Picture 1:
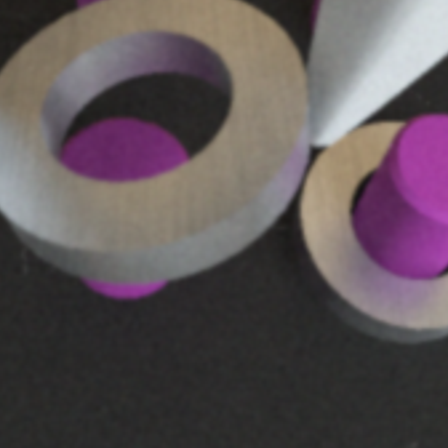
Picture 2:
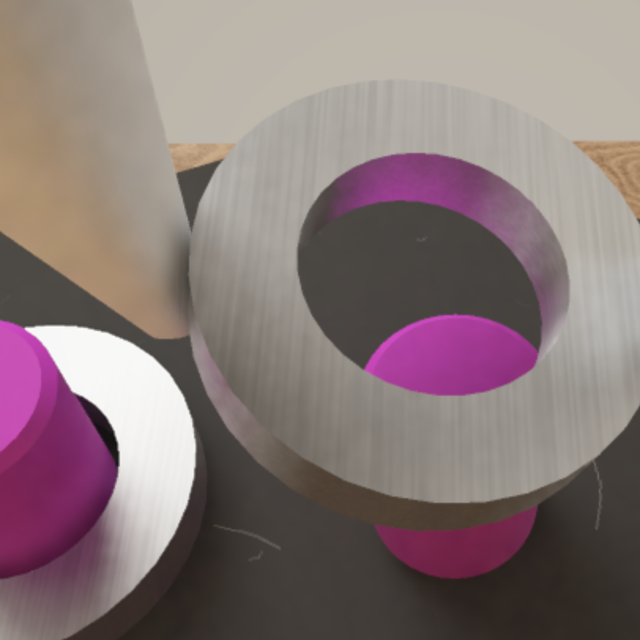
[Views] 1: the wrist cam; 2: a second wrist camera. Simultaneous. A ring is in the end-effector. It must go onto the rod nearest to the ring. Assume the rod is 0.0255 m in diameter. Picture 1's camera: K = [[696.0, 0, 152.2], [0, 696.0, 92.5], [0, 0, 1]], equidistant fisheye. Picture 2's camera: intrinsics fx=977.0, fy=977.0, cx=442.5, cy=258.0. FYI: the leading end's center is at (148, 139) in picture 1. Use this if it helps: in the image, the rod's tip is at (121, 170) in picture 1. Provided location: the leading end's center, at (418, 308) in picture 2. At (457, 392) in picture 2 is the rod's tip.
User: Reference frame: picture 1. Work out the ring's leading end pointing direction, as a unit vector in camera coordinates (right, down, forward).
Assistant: [0.21, 0.66, 0.72]
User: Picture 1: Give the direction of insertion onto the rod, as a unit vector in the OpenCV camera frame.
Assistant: [-0.01, 0.60, 0.80]
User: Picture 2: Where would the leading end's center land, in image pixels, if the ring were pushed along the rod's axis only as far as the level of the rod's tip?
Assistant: (419, 372)
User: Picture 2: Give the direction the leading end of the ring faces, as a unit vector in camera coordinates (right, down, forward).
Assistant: [-0.23, 0.51, 0.83]
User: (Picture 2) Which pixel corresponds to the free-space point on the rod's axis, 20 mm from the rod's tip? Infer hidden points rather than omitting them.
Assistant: (461, 302)
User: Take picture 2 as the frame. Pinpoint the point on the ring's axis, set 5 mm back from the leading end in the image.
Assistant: (427, 287)
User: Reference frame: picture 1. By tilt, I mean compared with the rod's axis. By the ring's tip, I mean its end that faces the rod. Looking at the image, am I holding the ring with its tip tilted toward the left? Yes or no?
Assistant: No
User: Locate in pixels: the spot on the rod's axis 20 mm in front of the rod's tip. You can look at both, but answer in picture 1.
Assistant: (118, 106)
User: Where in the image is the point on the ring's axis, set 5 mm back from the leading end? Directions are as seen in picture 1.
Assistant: (141, 120)
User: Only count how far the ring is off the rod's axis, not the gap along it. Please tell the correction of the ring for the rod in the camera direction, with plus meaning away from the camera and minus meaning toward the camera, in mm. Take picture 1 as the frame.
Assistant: +3 mm
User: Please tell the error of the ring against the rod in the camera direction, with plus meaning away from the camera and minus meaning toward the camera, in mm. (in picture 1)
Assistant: -3 mm
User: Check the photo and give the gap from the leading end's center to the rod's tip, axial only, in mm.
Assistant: 15 mm
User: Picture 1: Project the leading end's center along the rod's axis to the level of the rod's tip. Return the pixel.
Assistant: (148, 184)
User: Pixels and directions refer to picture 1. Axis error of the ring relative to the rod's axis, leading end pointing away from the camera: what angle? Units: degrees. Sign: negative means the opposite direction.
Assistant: -6
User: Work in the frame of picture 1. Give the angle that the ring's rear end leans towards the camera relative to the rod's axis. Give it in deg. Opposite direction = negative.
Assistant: -6
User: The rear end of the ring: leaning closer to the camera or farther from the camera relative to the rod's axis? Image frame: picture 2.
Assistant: Closer
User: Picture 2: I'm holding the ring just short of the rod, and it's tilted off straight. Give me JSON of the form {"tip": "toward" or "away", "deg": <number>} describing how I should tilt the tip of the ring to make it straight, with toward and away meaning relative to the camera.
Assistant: {"tip": "toward", "deg": 6}
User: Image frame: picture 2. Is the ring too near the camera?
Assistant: No
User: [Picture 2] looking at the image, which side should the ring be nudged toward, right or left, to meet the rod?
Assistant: right
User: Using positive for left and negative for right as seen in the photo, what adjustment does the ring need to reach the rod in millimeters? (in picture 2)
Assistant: -5 mm
